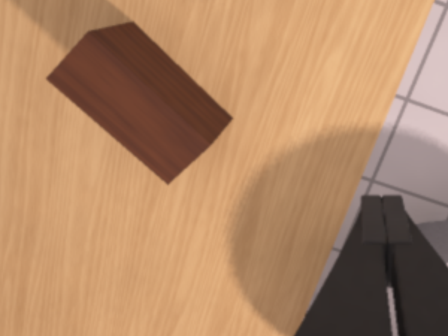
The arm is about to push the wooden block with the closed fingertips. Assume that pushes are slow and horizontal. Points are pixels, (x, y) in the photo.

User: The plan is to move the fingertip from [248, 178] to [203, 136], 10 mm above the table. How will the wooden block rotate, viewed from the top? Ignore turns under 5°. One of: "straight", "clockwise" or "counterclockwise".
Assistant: straight
